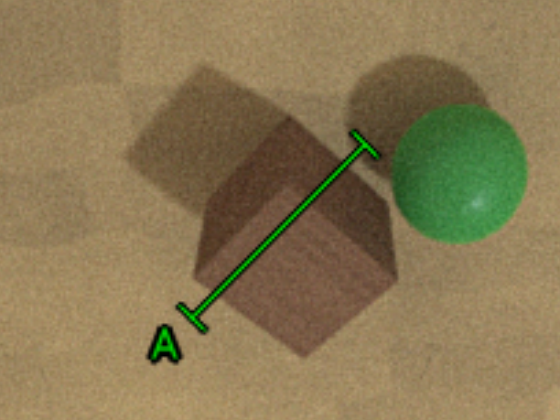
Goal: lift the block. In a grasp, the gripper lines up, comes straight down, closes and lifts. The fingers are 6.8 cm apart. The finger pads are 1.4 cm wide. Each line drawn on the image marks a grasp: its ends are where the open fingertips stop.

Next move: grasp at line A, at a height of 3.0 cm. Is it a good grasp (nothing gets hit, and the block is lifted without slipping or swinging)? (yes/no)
yes
